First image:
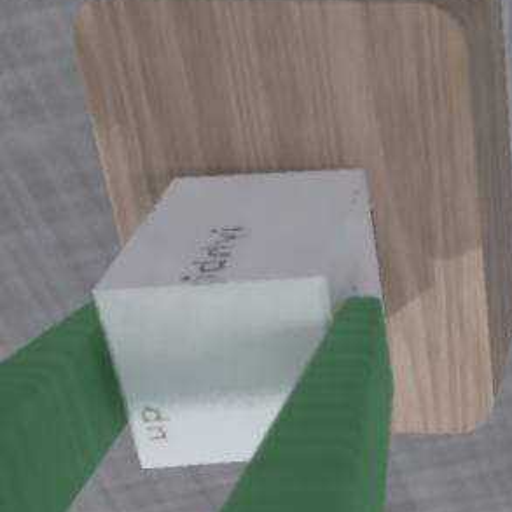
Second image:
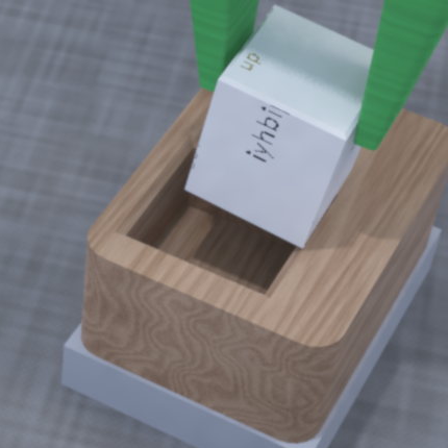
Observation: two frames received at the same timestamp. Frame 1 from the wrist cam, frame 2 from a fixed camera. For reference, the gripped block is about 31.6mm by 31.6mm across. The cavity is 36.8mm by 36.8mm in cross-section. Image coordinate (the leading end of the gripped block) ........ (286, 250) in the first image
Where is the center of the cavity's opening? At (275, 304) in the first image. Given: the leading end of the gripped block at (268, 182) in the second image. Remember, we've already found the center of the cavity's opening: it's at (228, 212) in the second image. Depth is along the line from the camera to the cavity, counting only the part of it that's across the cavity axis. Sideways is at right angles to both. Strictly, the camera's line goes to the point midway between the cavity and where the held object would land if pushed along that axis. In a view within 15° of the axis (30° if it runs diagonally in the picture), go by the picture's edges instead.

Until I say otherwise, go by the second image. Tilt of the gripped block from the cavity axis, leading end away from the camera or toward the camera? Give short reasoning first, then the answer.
If it were straight, the gripped block would be seen about 47° from end-on
It's seen about 45° from end-on
Its rear end leans 47 - 45 = 2° toward the camera, so its leading end points away from the camera
Answer: away
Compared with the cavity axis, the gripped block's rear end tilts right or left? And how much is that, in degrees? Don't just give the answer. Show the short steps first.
Leading end at (268, 182)
30 mm back along its center line: (299, 95)
If it were straight, that would be at (285, 89)
The difference has a component of 15.4 px right
At about 4.36 px/mm, that's 15.4 / 4.36 = 3.5 mm
Its rear end leans asin(3.5 / 30) = 7° that way, so its leading end points left
Answer: right, 7 degrees
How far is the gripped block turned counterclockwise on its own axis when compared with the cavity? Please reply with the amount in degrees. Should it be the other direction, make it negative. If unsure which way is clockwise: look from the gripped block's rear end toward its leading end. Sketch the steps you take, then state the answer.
Across its leading end, its midline runs from (214, 155) to (322, 208)
Matched to the cavity, that would run from (215, 155) to (322, 209)
So it's rolled about 1° counterclockwise
Answer: 1
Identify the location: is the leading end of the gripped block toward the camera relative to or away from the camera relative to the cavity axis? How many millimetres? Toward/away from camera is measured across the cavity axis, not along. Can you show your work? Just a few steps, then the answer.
The second image: leading end at (268, 182), cavity at (228, 212)
The first image: leading end at (286, 250), cavity at (275, 304)
Let g be the gap along the axis, d the offset away from the second image's camera, and s the offset to the right in the second image
s ≈ 8.4 mm
In the second image it looks 8.8 mm out along the axis: 0.72 g + 0.7 d - 0.01 s = 8.8
In the first image it looks -9.1 mm out along the axis: 0.61 g - 0.47 d - 0.63 s = -9.1
Solving: g = 2.0 mm, d = 10.7 mm
Answer: away, 10.7 mm
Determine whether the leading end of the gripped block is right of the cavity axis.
yes
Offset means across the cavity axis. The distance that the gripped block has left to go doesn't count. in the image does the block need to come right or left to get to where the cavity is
left
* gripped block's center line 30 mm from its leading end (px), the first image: (244, 345)
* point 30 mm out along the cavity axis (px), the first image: (209, 404)
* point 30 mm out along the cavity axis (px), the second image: (242, 119)
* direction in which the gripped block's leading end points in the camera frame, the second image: [-0.12, 0.64, 0.76]
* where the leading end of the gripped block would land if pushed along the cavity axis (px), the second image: (267, 187)
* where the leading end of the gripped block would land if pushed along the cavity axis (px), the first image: (290, 245)
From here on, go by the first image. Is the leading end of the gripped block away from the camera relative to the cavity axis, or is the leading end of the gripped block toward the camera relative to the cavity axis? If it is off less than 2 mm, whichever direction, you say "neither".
toward
